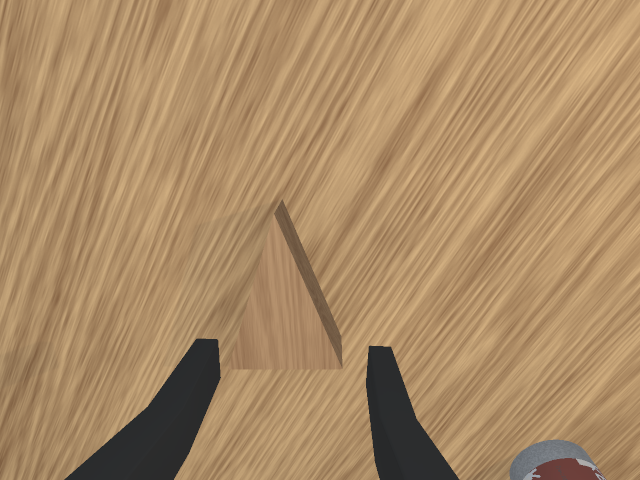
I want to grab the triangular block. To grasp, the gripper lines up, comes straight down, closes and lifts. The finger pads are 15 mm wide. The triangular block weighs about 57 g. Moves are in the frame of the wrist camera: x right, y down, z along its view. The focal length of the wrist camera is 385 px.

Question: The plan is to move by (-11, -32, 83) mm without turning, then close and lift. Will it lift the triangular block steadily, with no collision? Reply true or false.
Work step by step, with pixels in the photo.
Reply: Open fingertips: (240, 250) and (327, 253)
Their height above the table: 22 mm
Way in: clear.
The fingers overlap it by 11 mm from their tips.
Width at the pads: 21 mm
Once gripped, the pads press on it about 20° from head-on.
Weight: about 57 g
Center of mass: (285, 307), 36 mm horizontally from the middle of where it's gripped
The pads can hold that.
Answer: true
